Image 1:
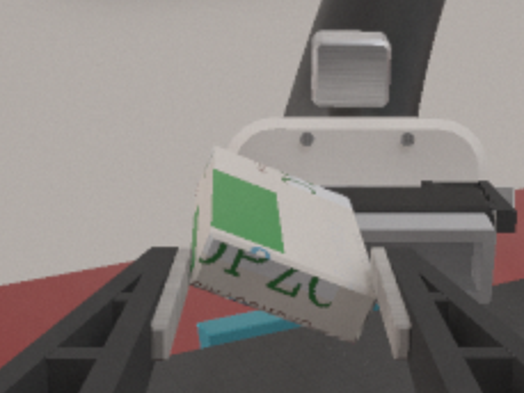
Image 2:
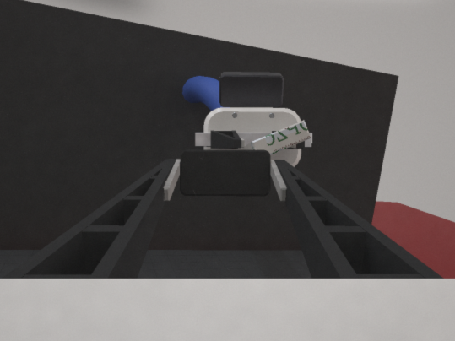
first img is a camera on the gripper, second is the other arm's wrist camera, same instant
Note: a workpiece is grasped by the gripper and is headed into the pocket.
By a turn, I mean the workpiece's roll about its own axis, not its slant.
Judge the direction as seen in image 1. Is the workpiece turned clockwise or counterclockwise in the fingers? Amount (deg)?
23 degrees clockwise
